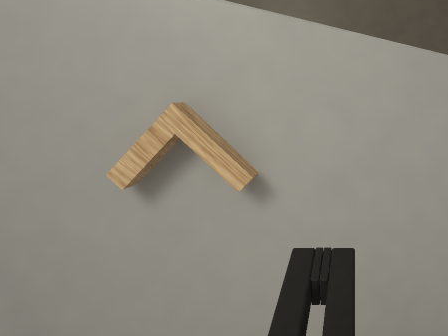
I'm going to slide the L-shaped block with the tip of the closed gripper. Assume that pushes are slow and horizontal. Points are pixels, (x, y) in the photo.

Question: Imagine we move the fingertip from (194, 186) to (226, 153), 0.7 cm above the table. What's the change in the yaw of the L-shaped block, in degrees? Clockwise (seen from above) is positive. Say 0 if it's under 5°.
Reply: -20
